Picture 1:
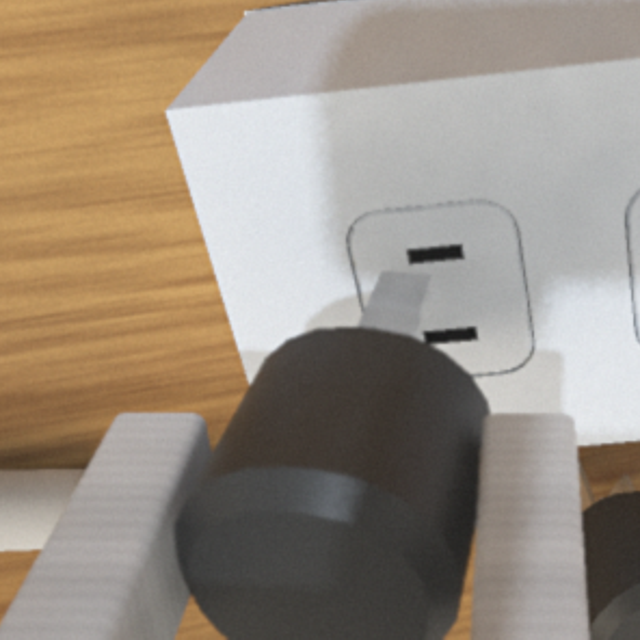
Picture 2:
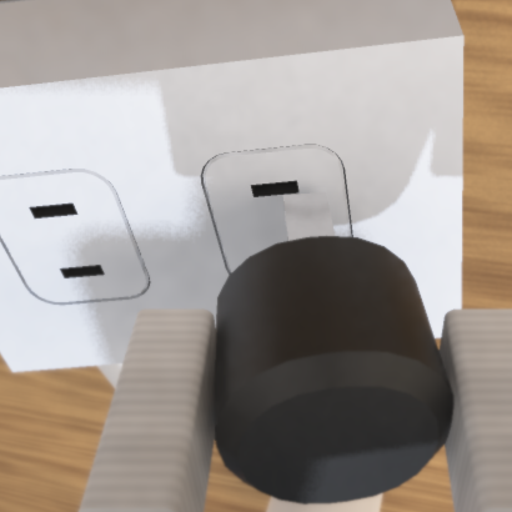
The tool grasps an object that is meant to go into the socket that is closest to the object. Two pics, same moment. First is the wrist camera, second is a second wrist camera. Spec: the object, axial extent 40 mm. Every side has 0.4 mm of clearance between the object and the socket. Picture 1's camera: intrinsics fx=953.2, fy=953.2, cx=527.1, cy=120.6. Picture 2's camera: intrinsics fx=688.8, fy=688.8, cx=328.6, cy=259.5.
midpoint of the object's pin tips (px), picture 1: [410, 317]
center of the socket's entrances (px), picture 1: [443, 295]
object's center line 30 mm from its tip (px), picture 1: [340, 508]
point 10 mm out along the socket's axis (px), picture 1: [436, 345]
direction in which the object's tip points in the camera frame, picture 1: [0.12, -0.44, 0.89]
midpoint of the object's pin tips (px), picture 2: [305, 230]
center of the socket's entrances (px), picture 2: [281, 222]
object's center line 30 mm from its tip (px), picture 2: [329, 381]
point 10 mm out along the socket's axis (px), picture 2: [278, 263]
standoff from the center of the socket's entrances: 3.4 mm
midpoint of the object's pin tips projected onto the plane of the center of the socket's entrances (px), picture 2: [306, 217]
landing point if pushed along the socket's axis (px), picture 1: [413, 301]
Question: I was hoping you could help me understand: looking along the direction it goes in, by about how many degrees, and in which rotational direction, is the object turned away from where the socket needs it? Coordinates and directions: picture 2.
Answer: 7° clockwise
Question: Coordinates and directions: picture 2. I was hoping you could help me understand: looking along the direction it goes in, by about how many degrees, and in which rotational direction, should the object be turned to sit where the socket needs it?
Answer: 7° counterclockwise
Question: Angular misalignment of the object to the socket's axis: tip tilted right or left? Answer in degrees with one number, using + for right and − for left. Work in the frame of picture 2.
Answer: -7
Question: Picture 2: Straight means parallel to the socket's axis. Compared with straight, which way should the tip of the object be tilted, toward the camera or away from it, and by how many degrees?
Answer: Toward the camera, 2°
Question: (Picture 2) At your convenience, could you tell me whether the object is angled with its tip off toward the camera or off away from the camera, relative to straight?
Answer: Away
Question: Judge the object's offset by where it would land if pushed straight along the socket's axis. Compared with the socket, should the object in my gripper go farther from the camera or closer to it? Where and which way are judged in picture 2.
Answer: It should go farther from the camera.
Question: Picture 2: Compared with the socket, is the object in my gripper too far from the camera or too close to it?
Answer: It's too close to the camera.
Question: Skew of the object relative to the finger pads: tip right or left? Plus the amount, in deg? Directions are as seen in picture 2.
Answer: left, 7°
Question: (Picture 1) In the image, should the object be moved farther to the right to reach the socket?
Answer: Yes
